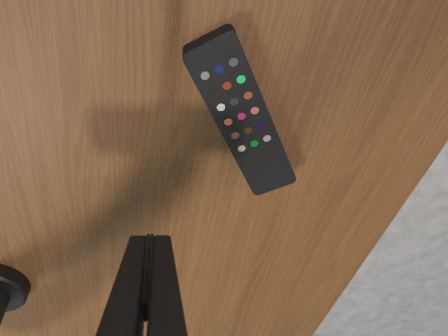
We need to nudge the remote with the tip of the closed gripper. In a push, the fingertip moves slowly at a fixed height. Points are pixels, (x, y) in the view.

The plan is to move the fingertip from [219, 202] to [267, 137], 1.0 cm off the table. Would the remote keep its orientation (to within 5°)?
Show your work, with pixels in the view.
In the view, it goes mostly up.
The center of mass is at [244, 121].
The push's line passes right of the center of mass.
Pushing up, right of the center of mass, turns it counterclockwise.
Answer: No.
